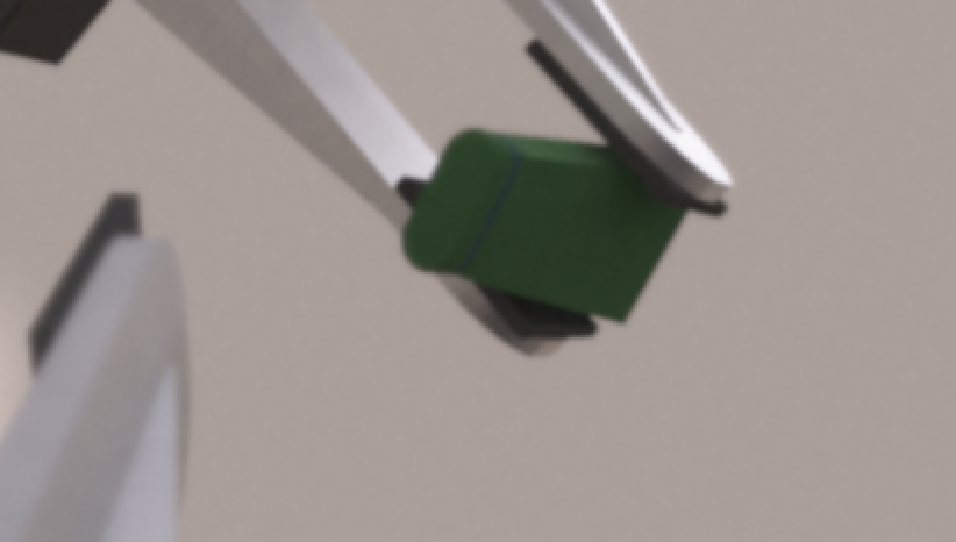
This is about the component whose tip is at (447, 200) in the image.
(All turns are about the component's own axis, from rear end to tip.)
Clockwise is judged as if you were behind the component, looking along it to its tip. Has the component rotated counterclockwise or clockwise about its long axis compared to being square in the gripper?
clockwise
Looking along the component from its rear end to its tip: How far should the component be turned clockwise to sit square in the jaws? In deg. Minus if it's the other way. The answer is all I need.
-18
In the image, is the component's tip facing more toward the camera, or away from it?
toward
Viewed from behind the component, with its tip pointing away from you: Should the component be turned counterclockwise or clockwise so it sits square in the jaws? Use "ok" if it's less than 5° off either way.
counterclockwise
